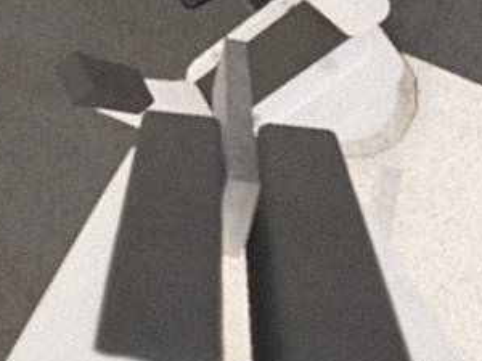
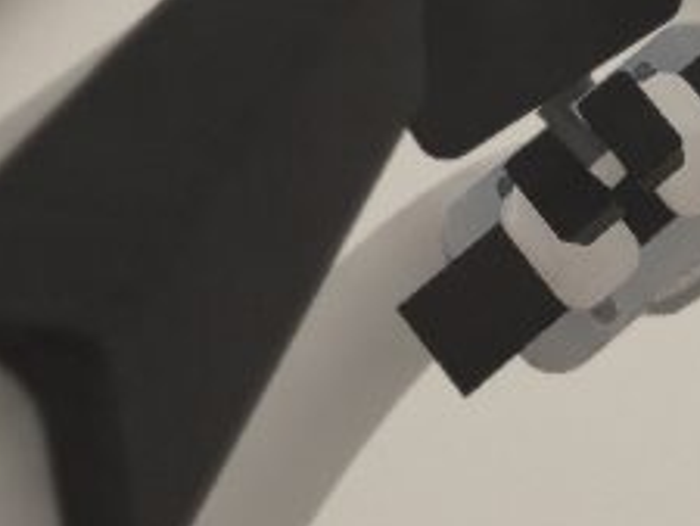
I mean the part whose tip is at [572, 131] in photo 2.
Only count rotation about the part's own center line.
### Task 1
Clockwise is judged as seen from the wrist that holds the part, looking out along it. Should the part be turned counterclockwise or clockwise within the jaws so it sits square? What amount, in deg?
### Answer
4° counterclockwise

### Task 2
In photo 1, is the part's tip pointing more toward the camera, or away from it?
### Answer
away

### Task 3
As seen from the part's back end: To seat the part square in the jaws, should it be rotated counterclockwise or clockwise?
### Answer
counterclockwise
